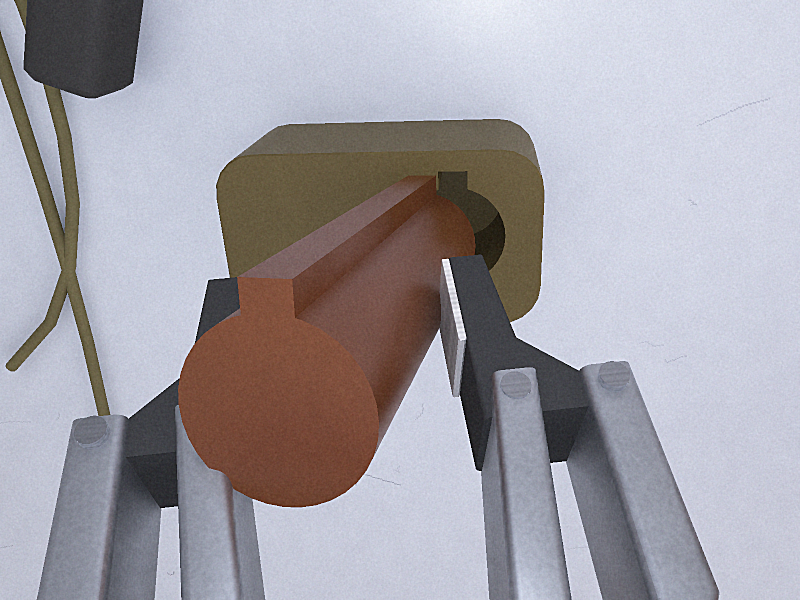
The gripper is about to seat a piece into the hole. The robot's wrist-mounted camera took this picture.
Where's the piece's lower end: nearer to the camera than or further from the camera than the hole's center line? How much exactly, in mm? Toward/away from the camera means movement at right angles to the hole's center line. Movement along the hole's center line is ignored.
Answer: 0 mm
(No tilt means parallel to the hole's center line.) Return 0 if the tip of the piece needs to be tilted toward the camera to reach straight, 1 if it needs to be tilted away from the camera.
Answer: 0
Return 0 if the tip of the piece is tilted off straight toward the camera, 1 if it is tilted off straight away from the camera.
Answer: 1
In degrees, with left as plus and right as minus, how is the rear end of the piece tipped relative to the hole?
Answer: +7.5°
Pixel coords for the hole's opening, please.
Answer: (453,237)
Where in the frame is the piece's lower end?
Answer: (423,244)
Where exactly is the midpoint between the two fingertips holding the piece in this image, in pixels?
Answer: (350,299)
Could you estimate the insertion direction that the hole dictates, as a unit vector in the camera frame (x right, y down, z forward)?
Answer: [0.11, -0.43, 0.90]
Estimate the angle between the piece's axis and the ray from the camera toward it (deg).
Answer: 16.7
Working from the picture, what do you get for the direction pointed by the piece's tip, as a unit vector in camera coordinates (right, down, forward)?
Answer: [0.22, -0.29, 0.93]
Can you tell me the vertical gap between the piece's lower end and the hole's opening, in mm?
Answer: 10
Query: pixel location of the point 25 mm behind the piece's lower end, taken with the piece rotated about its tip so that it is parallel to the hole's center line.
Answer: (414,283)
